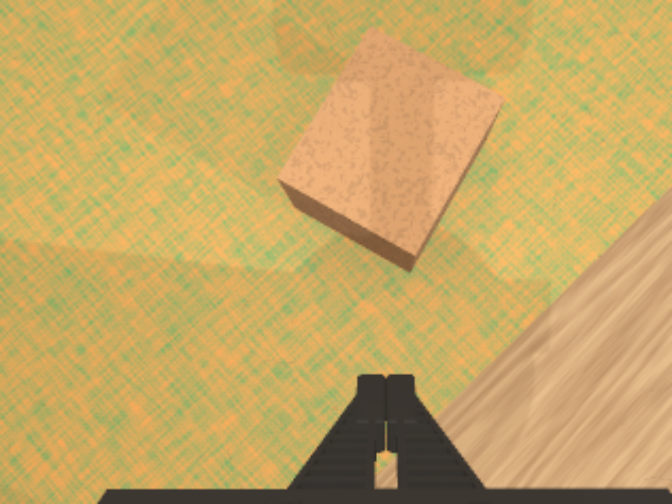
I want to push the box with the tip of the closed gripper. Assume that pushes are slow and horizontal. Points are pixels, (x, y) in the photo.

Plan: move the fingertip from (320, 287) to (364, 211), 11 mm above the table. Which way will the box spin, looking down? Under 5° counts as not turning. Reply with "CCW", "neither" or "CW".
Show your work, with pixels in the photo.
In the photo, it goes mostly up.
The center of mass is at (391, 157). Projected to the push's height, it's at (391, 167).
The push's line passes through the center of mass.
Pushing up, through the center of mass, slides it with almost no turn.
Answer: neither
